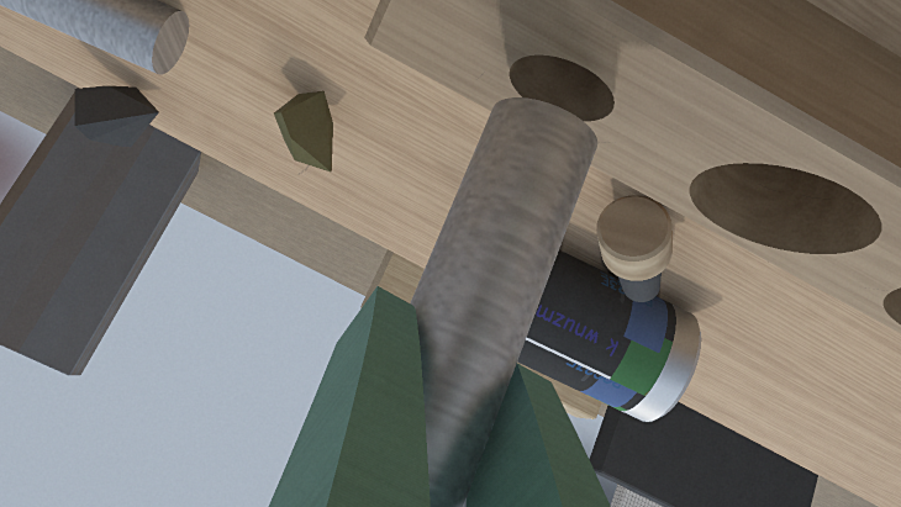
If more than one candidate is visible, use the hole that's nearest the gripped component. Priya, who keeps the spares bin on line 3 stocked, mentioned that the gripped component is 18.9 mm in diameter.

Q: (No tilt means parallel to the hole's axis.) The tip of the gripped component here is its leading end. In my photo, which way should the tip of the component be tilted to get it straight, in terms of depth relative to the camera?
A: Away from the camera
